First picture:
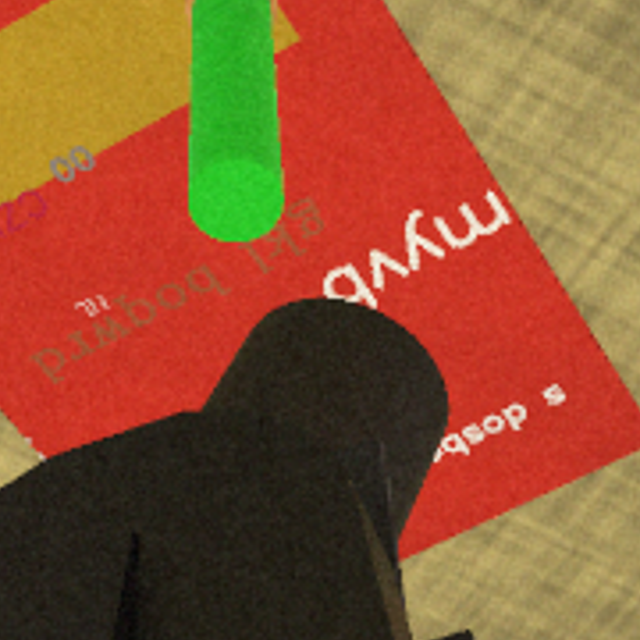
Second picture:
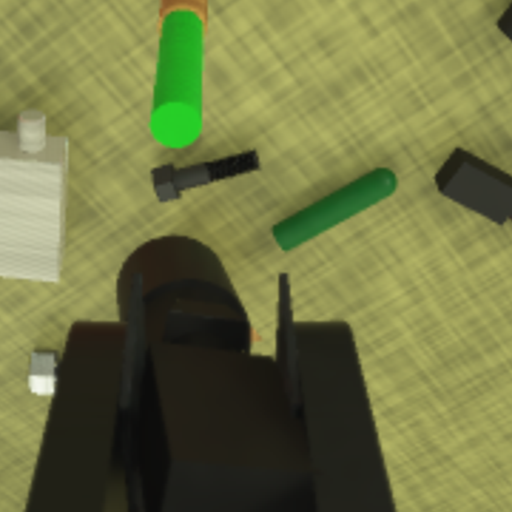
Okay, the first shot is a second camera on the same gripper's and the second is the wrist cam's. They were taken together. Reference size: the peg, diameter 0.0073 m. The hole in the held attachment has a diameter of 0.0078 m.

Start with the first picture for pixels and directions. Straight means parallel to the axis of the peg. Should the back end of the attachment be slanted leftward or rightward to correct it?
It should be slanted rightward.
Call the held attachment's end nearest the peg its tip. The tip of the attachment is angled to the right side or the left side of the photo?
It is angled to the right side.
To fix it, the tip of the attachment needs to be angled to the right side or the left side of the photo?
It needs to be angled to the left side.
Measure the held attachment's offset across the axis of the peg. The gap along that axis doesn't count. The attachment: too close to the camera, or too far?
Too close
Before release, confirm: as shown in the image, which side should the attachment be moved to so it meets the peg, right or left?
Left
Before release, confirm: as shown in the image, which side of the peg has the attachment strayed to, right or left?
Right
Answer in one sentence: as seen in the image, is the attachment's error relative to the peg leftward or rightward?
Its error is rightward.
